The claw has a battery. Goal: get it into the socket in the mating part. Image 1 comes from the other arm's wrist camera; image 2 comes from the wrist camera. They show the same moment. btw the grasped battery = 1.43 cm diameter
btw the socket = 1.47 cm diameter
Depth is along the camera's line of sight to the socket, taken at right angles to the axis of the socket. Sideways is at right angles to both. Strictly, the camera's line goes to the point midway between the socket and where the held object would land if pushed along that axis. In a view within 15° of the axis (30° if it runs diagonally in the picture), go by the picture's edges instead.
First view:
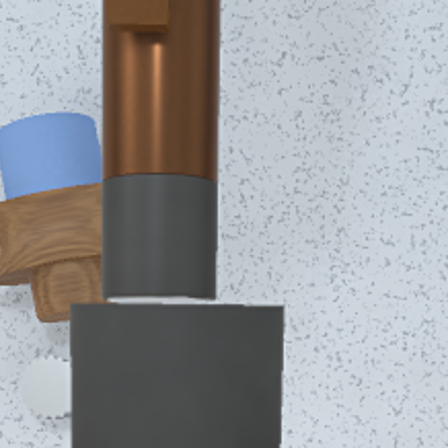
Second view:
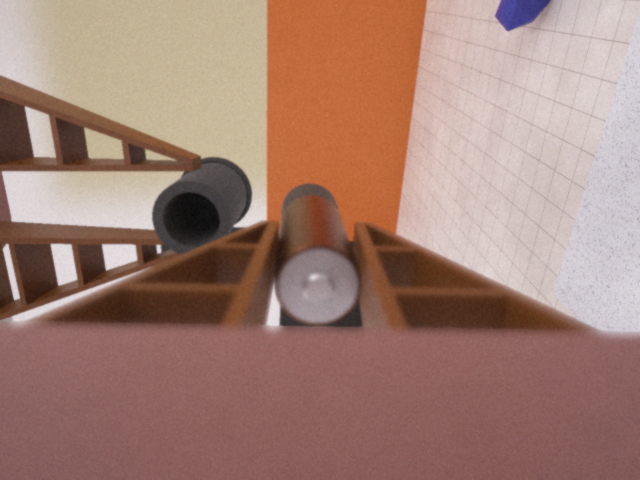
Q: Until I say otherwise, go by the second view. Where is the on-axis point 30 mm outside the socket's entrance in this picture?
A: [155, 259]
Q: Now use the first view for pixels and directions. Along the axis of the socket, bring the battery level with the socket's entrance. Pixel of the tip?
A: [159, 305]
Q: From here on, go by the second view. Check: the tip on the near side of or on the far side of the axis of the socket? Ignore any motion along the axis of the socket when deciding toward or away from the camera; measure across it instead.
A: Near side
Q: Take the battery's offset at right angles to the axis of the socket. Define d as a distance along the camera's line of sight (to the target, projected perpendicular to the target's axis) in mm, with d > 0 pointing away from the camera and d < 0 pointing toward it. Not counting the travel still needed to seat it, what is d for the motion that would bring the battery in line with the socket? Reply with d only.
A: 17
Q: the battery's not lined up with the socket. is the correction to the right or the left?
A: to the left
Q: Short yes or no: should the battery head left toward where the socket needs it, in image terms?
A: Yes
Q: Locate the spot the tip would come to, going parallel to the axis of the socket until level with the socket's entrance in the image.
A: [309, 209]
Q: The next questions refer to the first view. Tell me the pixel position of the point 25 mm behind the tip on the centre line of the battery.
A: [160, 91]
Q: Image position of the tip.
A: [159, 301]
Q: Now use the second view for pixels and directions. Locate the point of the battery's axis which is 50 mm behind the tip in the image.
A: [318, 286]
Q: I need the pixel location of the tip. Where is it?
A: [309, 210]
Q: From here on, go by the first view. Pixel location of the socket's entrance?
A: [177, 304]
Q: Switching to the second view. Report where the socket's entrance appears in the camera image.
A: [191, 219]
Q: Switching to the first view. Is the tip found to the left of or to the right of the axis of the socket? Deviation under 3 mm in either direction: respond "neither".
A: neither
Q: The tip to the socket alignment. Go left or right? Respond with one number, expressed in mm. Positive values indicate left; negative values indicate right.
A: -2
